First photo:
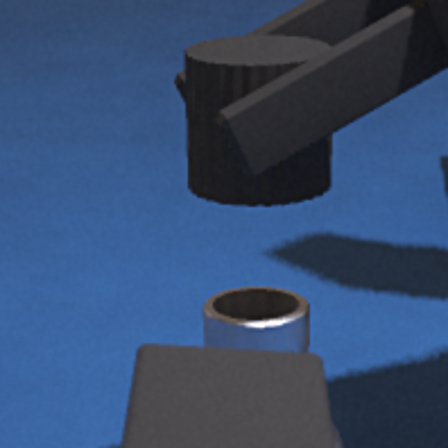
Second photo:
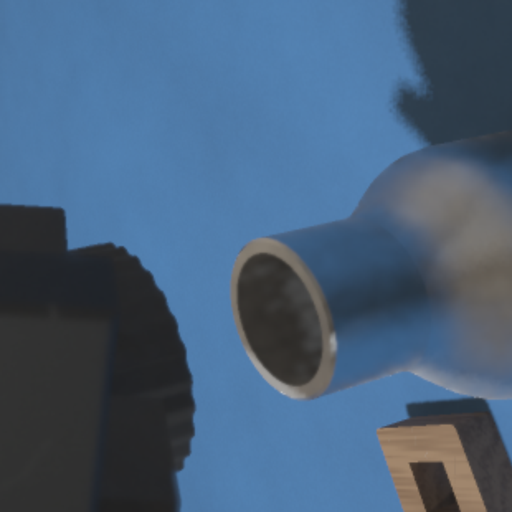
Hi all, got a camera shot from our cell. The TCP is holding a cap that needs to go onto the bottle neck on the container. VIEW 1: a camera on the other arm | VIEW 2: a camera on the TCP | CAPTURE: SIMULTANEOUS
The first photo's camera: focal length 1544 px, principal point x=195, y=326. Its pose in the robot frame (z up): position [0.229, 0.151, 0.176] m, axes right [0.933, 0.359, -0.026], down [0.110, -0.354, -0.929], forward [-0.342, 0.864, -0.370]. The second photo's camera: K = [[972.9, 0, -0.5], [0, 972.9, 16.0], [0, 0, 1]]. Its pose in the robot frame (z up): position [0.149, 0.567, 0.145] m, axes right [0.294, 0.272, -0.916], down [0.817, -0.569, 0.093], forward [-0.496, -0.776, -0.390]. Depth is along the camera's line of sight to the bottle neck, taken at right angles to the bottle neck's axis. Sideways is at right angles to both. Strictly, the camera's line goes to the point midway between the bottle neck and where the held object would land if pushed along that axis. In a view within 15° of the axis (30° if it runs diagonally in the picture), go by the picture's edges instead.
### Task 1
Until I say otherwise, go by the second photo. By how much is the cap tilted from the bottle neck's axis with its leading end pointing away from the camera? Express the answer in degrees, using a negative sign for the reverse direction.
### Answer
0
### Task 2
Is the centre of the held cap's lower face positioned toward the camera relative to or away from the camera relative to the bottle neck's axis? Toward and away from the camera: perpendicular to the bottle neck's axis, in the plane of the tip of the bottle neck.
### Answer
Toward
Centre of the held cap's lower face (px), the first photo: x=259, y=185
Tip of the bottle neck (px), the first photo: x=256, y=304
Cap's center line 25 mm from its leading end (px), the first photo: x=258, y=66
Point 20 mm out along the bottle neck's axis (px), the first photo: x=254, y=214
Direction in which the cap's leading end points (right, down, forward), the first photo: [0.03, 0.93, 0.37]
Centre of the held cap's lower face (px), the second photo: x=129, y=357
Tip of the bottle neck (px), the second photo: x=277, y=318
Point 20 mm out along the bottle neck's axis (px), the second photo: x=158, y=350
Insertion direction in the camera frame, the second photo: [0.92, -0.09, 0.39]
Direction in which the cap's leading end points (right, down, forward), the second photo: [0.92, -0.09, 0.39]
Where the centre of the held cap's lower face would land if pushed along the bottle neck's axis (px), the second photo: x=286, y=315
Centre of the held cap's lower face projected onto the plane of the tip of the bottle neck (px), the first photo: x=261, y=300
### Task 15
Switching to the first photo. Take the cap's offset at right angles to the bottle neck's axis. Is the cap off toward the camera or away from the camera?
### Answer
away from the camera
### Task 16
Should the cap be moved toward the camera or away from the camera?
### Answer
toward the camera
